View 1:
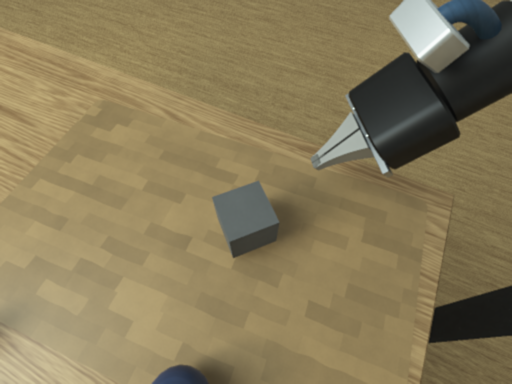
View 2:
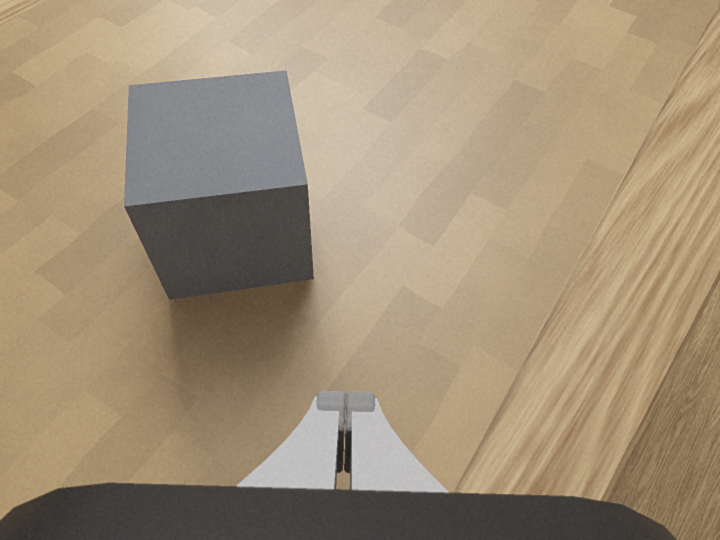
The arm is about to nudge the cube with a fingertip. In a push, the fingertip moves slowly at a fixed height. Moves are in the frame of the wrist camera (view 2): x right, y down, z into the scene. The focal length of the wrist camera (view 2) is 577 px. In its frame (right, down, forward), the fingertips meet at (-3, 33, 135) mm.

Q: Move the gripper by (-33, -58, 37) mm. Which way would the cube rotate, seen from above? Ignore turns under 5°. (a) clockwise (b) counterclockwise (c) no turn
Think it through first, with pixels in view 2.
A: The push goes from (345, 411) to (237, 186).
In view 2, it goes mostly up.
The center of mass is at (226, 187). Projected to the push's height, it's at (216, 147).
The push's line passes through the center of mass.
Pushing up, through the center of mass, slides it with almost no turn.
Answer: c
